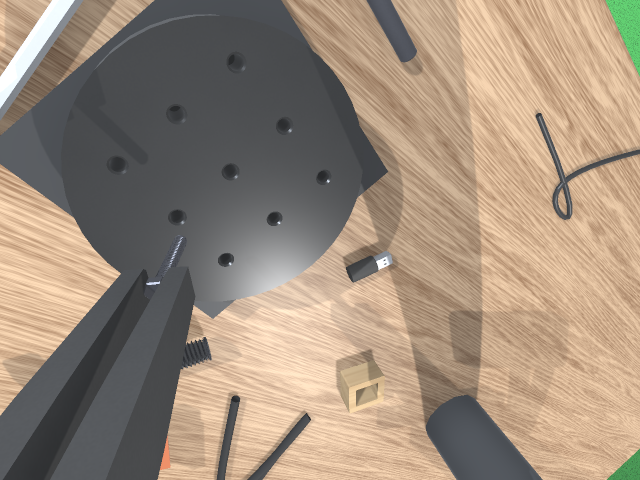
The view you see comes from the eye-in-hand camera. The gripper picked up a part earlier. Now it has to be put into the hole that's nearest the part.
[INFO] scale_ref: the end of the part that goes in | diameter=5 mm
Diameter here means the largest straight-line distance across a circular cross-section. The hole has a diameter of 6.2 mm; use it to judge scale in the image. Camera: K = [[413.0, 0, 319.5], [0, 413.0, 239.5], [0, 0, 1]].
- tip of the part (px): [180, 240]
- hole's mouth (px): [177, 217]
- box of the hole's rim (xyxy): [170, 211, 184, 223]
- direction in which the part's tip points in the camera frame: [-0.05, -0.51, 0.86]
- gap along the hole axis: 27.3 mm
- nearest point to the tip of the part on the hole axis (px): [182, 246]
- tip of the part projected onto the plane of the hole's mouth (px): [176, 211]
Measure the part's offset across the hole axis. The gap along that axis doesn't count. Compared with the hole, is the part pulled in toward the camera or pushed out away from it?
Pulled in
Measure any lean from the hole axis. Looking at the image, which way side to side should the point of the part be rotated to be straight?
Left
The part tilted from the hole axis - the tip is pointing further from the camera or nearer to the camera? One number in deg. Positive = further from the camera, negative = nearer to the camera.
-1
